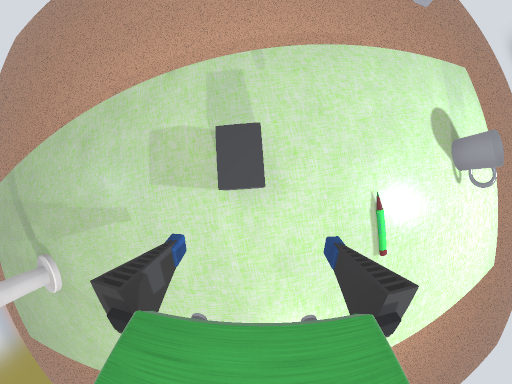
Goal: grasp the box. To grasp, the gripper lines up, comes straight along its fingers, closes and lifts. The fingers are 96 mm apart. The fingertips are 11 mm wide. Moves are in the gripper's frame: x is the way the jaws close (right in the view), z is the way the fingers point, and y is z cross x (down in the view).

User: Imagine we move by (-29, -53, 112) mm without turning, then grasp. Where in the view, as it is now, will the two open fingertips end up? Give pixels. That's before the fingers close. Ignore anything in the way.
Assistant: (191, 153) and (273, 153)

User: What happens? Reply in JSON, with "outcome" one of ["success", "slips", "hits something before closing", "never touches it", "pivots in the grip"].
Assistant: {"outcome": "success"}
